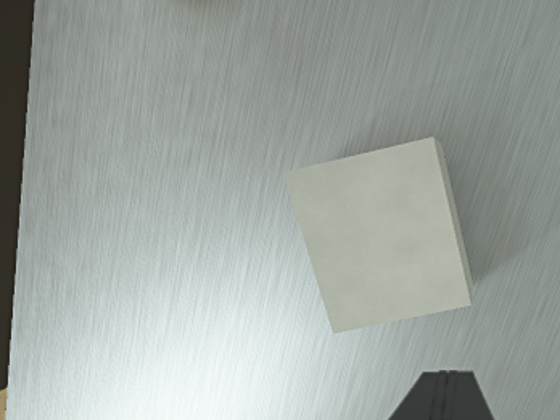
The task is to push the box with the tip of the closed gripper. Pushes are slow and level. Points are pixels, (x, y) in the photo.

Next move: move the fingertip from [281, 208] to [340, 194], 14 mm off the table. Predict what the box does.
It slides, and turns clockwise by about 15° (seen from above).
